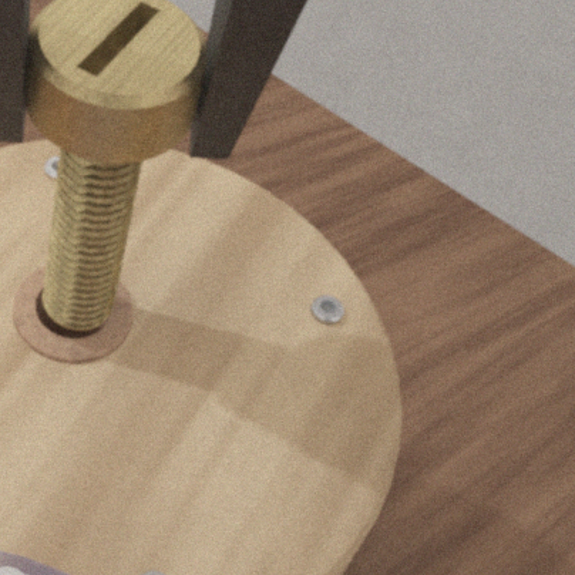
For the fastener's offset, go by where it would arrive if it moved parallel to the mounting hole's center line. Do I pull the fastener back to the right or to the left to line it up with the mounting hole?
left
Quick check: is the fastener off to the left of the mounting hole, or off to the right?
It's off to the right.
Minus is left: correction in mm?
-0.6 mm
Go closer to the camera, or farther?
Farther.
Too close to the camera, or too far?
Too close.
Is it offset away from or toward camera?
Toward
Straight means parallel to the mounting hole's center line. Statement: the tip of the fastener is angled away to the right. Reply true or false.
false
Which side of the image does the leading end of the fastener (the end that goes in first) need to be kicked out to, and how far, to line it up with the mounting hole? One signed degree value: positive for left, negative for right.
-2°
